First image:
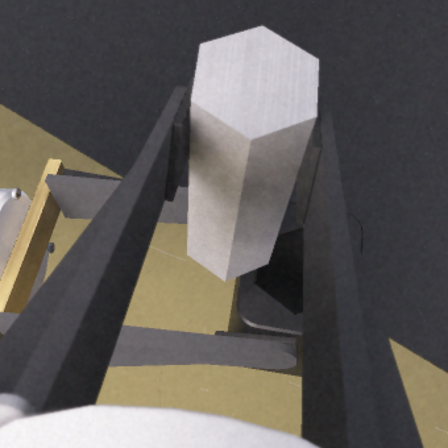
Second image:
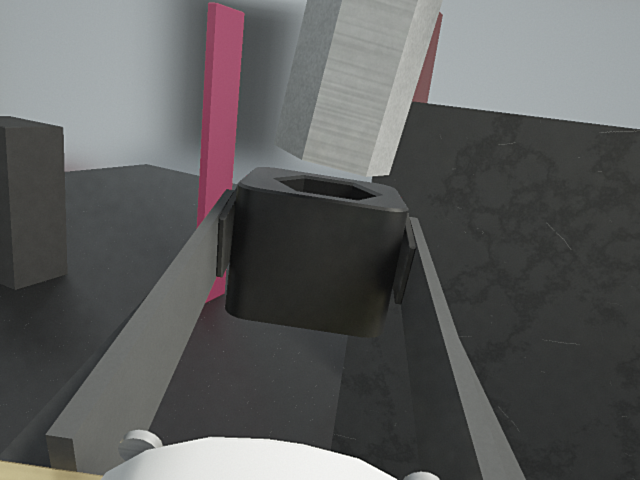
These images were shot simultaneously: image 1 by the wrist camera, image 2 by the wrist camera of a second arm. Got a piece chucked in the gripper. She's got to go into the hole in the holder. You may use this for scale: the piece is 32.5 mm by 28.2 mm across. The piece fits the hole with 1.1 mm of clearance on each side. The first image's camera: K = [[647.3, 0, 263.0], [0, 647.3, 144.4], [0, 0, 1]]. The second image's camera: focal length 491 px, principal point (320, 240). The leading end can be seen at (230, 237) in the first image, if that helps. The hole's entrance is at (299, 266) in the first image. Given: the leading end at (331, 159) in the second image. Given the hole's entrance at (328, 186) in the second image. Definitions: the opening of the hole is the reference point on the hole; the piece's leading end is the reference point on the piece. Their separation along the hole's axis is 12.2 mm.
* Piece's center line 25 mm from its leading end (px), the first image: (235, 206)
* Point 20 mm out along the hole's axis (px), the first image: (310, 240)
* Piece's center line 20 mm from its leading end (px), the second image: (352, 85)
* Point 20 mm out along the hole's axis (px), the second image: (337, 125)
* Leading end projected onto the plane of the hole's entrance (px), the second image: (325, 203)
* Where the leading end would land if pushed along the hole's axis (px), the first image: (226, 253)
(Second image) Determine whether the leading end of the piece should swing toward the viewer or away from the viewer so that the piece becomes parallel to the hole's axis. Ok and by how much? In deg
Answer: 1 degree toward
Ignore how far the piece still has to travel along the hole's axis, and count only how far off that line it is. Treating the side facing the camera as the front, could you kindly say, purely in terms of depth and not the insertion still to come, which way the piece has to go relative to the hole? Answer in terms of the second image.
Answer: Toward the back
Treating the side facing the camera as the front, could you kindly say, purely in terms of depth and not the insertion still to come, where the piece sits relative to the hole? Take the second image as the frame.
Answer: In front of it
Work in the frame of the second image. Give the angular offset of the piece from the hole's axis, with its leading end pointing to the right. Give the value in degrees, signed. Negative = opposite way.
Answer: -6
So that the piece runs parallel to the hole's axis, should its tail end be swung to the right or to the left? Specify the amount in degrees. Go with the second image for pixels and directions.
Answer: 6 degrees left
